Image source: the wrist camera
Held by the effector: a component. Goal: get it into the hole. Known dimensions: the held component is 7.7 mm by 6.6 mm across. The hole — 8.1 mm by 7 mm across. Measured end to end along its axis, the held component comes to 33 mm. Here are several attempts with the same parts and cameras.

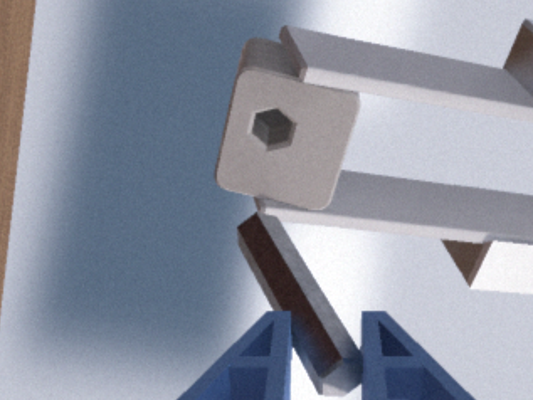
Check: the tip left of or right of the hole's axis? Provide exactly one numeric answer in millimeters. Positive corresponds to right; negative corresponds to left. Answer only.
0

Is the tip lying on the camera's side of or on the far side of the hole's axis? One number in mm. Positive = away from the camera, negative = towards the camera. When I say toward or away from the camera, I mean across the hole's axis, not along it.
+3

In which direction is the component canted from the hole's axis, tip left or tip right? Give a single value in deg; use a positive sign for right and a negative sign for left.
-24

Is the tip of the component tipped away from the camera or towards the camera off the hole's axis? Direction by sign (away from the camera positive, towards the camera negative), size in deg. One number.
-3

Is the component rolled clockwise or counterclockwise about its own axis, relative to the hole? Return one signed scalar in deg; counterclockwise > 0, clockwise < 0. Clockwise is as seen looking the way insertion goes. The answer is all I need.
+17

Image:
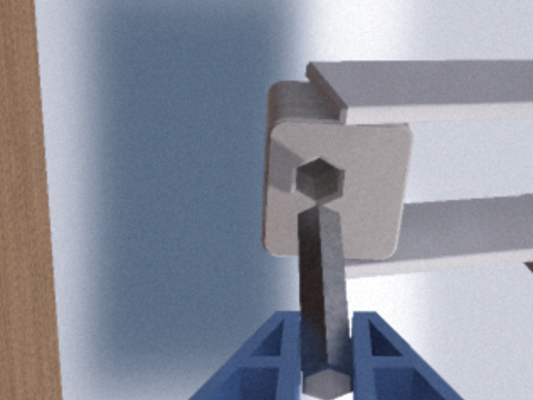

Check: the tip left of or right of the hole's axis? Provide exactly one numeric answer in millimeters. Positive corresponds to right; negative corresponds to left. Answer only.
-1

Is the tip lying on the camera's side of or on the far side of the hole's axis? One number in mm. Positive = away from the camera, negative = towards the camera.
+3

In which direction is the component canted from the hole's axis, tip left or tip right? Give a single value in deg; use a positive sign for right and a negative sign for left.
+2

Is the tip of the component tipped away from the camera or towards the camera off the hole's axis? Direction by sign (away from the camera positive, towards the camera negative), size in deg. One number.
-7

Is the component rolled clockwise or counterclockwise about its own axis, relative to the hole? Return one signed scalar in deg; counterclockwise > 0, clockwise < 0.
+5

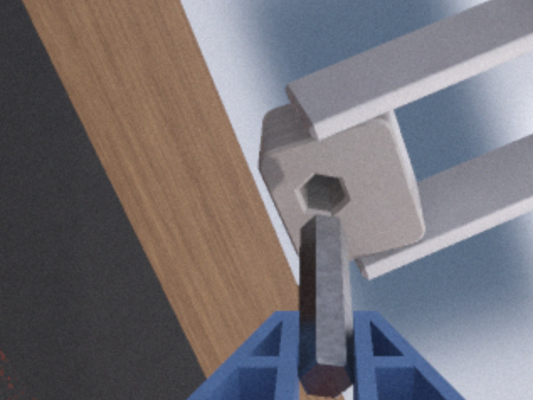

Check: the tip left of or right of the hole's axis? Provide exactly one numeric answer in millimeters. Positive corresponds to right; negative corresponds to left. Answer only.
0

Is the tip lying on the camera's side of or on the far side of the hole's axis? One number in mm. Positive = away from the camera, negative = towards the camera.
0

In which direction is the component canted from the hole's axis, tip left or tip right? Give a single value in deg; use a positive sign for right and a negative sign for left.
0

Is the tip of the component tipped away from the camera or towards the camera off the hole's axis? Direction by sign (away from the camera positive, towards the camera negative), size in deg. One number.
0

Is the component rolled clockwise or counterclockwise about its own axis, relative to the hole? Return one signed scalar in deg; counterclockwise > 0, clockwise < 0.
0

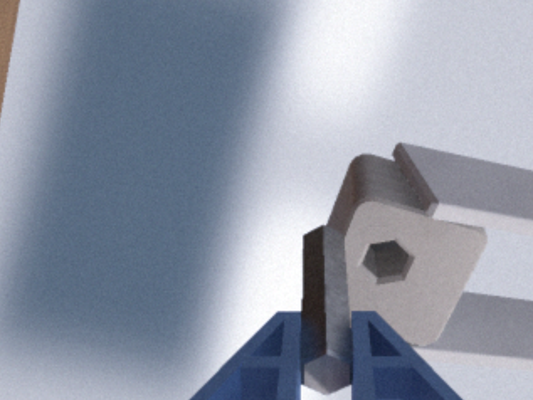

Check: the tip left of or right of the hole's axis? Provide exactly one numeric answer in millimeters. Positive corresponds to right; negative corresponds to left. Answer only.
-10

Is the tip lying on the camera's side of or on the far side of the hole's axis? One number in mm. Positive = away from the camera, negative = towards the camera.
-6

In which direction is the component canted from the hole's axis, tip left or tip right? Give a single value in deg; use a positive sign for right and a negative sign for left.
-1

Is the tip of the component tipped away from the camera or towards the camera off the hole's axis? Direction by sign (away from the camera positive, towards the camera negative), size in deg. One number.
+3

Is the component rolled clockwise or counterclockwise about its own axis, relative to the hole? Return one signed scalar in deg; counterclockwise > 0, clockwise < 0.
+18

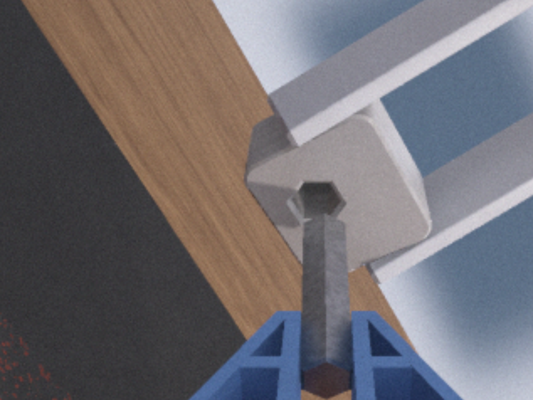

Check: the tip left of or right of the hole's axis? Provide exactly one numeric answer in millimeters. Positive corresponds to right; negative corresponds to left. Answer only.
+1

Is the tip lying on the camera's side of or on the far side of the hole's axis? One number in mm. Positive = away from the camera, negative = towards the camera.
+2

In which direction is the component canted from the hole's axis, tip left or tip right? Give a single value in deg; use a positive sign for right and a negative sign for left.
0

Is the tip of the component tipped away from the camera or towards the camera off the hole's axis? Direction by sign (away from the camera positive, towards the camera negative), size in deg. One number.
-1

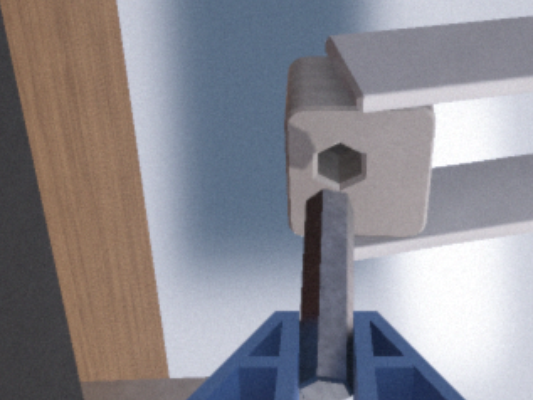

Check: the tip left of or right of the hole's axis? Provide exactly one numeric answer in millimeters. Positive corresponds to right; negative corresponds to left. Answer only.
-2

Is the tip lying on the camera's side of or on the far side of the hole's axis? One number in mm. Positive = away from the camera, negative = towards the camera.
+2

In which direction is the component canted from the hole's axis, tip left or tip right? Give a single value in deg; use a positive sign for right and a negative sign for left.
+1

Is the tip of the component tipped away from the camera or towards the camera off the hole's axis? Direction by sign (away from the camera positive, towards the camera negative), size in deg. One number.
-9

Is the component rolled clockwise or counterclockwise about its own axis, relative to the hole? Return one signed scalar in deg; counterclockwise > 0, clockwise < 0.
+15

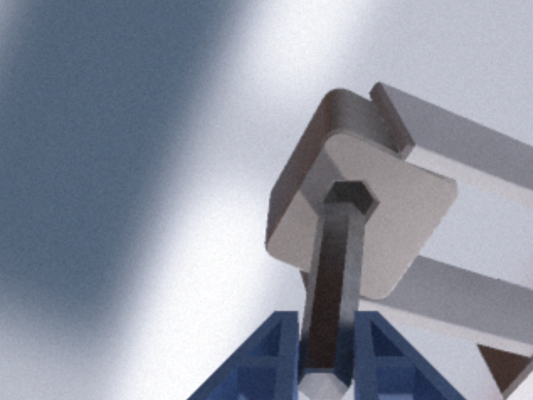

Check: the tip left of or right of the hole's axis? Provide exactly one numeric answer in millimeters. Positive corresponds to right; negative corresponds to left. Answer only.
-1

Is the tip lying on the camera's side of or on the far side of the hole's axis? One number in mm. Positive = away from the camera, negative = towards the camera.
+2

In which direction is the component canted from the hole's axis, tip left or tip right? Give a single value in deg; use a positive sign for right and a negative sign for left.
+6

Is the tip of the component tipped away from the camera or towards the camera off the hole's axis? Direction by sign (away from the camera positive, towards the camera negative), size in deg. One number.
-9

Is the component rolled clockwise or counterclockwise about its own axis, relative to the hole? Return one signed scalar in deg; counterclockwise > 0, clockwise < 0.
+5

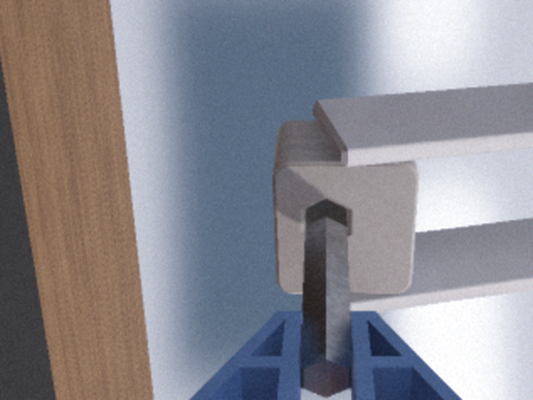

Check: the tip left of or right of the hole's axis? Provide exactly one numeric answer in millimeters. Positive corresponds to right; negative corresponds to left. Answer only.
0

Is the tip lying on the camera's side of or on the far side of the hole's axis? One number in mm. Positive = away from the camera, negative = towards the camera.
0

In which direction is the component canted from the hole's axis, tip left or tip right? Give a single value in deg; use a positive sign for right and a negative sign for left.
0

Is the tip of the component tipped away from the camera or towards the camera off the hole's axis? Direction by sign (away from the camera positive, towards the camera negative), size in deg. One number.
0

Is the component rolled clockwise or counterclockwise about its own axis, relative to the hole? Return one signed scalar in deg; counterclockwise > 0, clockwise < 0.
0
